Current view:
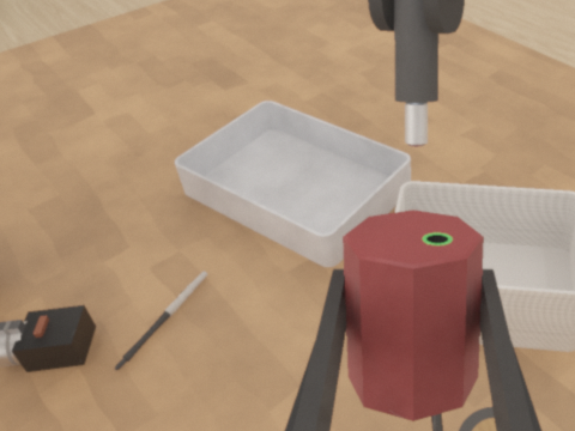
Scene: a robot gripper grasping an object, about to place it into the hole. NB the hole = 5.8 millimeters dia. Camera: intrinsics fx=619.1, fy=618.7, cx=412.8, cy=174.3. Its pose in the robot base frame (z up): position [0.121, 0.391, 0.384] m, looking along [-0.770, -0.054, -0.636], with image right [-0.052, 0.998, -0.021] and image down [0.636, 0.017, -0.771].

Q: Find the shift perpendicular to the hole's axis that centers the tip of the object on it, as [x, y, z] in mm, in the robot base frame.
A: [0.1, 5.4, 0.1]
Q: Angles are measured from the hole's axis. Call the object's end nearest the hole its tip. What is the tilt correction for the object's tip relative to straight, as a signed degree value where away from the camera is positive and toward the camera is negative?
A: +5.1°
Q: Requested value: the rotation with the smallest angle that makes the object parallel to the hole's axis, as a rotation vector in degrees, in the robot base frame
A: [0, 5, 0]
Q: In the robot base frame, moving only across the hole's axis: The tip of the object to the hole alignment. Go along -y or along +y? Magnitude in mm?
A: +y, 5 mm
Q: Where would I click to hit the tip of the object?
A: (416, 145)
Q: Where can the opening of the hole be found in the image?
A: (437, 239)
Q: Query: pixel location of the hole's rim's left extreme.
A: (426, 238)
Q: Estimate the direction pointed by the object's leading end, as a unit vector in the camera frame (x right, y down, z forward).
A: [0.00, 0.97, 0.22]
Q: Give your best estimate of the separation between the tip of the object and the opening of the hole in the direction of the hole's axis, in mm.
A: 25 mm
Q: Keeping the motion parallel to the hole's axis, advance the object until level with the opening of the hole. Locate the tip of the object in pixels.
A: (416, 238)
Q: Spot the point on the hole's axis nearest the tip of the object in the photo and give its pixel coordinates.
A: (438, 146)
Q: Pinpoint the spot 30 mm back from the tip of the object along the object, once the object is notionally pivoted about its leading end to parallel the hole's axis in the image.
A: (416, 19)
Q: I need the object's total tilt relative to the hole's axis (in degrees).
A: 5.1°
